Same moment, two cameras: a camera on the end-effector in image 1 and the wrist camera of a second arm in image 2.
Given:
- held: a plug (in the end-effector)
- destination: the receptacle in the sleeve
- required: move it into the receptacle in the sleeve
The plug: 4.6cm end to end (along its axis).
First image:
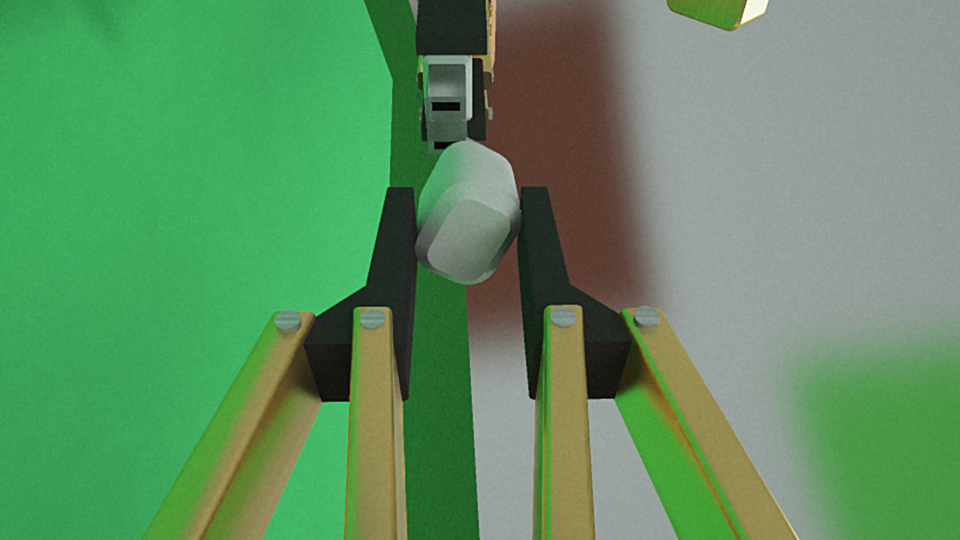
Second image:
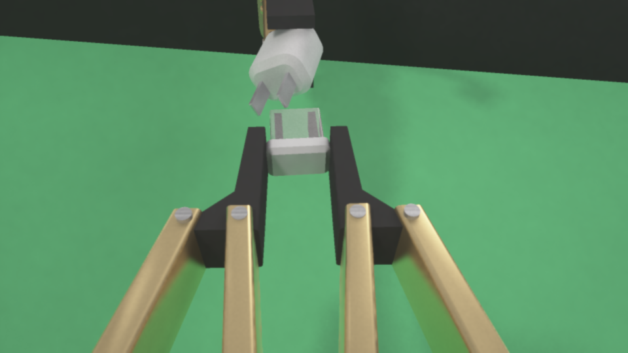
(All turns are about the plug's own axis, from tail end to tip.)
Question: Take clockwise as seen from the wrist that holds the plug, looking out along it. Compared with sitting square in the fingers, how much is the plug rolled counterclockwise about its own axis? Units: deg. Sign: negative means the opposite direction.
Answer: -28
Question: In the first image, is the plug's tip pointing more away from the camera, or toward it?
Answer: away
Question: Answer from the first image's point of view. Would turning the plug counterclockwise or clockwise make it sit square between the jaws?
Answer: counterclockwise
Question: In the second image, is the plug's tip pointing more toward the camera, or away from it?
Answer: toward
